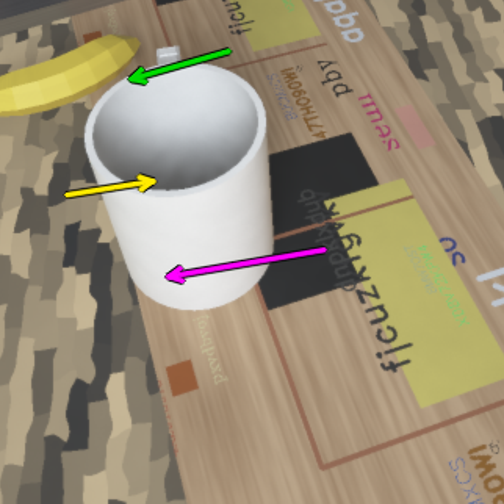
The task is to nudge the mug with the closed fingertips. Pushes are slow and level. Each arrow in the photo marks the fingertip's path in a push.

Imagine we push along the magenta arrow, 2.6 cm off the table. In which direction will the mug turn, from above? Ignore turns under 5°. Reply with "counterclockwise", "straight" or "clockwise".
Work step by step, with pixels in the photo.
The push goes from [324, 249] to [168, 276].
In the photo, it goes mostly left.
The center of mass is at [189, 188]. Projected to the push's height, it's at [192, 207].
The push's line passes below the center of mass.
Pushing left, below the center of mass, turns it clockwise.
Answer: clockwise
